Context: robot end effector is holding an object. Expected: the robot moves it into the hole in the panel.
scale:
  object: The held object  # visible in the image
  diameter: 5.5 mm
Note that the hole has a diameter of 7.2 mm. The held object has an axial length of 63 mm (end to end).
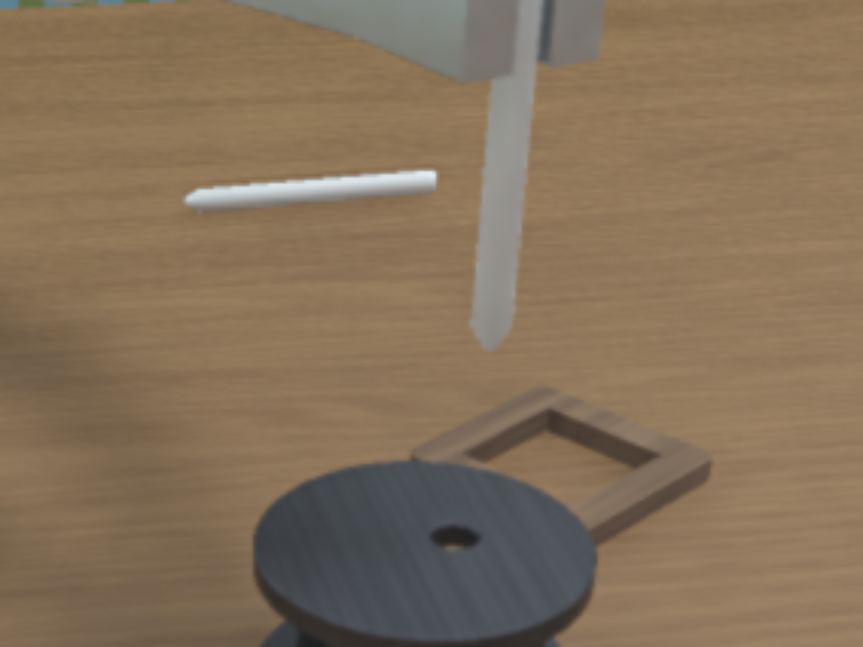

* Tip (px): [489, 347]
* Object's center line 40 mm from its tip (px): [515, 56]
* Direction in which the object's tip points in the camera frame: [0.00, 0.82, 0.57]
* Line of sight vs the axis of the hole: 59.3°
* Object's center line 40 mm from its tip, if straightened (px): [515, 56]
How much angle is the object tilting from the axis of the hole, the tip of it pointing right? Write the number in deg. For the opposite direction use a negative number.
0.0
